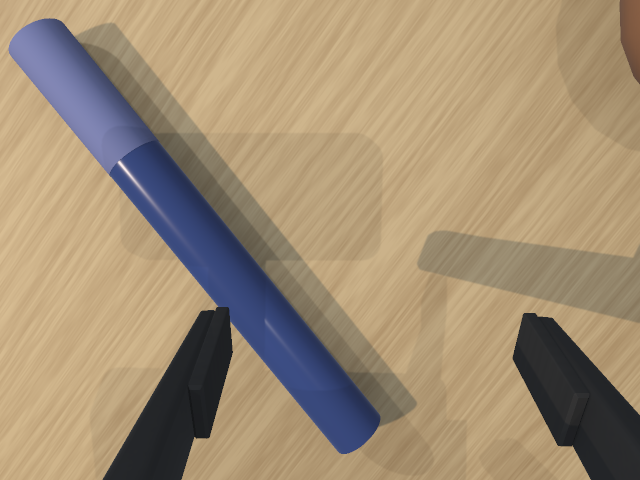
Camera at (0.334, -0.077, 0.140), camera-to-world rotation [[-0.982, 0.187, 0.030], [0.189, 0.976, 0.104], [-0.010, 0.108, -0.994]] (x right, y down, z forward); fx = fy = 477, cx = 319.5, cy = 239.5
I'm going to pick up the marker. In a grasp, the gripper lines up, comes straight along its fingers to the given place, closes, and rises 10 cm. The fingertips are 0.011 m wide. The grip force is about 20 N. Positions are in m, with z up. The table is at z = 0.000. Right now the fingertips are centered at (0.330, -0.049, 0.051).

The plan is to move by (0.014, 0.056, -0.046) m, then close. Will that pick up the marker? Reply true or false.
false

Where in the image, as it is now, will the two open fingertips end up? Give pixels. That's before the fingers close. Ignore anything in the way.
(254, 472) and (437, 476)
